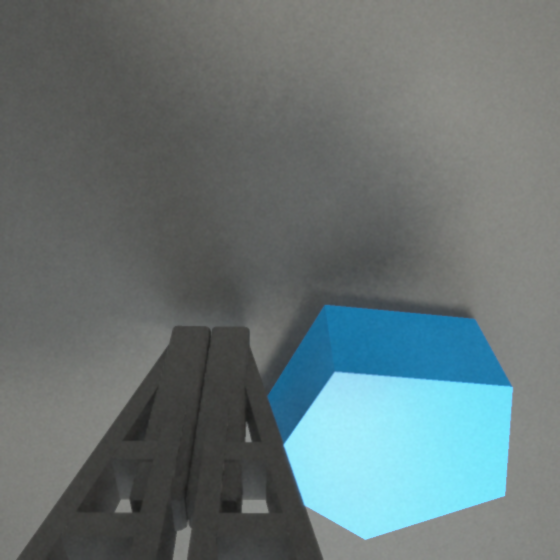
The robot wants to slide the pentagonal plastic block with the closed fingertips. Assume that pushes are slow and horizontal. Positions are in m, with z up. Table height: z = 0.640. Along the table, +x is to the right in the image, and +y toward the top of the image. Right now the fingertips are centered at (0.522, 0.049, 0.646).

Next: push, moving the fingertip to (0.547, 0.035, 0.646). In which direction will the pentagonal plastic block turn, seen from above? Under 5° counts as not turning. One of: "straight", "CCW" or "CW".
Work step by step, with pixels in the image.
The push goes from (212, 340) to (338, 392).
In the image, it goes mostly right.
The center of mass is at (385, 422). Projected to the push's height, it's at (381, 407).
The push's line passes through the center of mass.
Pushing right, through the center of mass, slides it with almost no turn.
Answer: straight

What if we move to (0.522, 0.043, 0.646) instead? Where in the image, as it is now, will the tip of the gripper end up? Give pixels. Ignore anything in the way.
(214, 365)

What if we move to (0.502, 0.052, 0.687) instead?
(11, 541)

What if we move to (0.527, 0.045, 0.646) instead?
(237, 355)

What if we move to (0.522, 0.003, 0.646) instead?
(225, 490)
